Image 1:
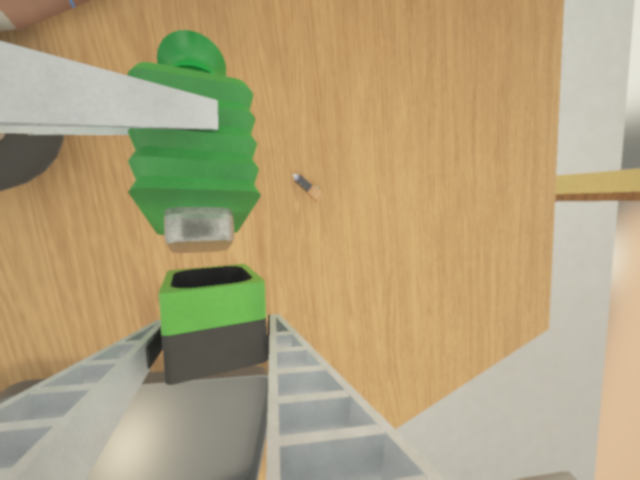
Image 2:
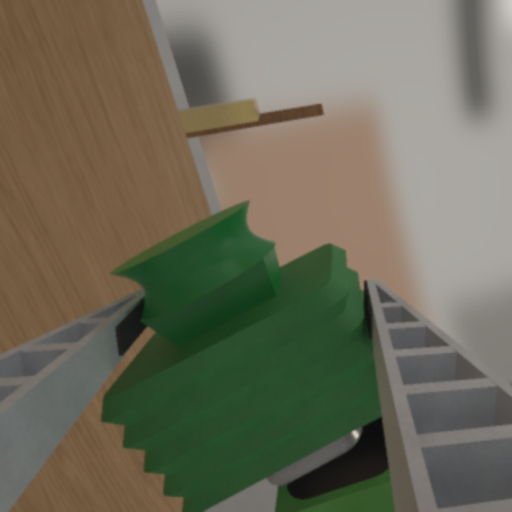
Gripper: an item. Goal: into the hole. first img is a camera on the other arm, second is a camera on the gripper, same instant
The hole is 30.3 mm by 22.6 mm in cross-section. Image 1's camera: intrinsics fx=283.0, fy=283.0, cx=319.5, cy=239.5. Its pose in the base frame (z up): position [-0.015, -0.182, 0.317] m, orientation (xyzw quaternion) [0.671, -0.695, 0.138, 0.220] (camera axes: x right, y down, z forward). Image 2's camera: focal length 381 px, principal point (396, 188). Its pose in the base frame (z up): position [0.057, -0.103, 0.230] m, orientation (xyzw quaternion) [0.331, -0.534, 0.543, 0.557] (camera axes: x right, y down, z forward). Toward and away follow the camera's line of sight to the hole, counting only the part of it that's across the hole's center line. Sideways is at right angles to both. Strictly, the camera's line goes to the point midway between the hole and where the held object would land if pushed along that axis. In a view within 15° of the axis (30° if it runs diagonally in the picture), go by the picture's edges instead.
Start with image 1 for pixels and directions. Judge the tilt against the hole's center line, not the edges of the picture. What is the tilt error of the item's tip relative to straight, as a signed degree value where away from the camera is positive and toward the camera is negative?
-14°

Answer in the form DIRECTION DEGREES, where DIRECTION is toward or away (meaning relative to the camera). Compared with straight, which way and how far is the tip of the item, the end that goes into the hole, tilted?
toward 14

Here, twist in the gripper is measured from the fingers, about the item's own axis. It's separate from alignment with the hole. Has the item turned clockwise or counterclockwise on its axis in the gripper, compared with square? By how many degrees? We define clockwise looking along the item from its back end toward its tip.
0°

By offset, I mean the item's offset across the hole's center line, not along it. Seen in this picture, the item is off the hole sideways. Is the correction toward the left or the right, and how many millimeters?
Toward the right, 2.6 mm

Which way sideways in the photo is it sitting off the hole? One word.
left

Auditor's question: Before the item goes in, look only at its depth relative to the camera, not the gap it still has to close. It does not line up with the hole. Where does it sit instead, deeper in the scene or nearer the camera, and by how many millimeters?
Deeper in the scene, 4.4 mm

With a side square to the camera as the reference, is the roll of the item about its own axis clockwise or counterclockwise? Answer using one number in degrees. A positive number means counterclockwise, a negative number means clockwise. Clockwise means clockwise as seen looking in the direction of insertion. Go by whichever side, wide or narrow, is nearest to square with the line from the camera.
1
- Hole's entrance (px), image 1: (211, 275)
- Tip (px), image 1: (201, 247)
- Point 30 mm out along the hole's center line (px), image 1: (206, 180)
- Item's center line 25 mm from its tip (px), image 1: (197, 174)
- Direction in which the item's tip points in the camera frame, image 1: [0.10, 0.98, -0.14]
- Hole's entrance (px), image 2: (341, 449)
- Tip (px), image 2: (318, 436)
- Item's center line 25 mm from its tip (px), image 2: (271, 367)
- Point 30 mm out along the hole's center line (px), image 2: (316, 360)
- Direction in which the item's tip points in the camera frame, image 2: [0.43, 0.87, 0.24]
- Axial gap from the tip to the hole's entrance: 8.7 mm
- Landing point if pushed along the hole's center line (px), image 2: (325, 462)
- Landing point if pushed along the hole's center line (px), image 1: (202, 273)
